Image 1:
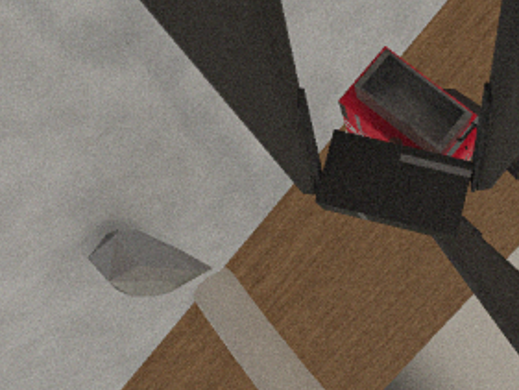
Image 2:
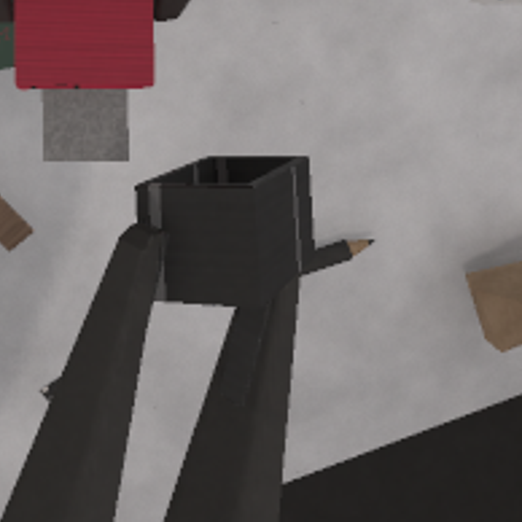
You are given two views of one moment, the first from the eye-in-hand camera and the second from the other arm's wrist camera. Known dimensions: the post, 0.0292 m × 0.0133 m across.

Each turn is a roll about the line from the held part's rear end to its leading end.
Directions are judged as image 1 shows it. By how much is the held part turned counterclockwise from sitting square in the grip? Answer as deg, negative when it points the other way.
-15
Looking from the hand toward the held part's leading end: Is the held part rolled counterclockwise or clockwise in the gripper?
clockwise
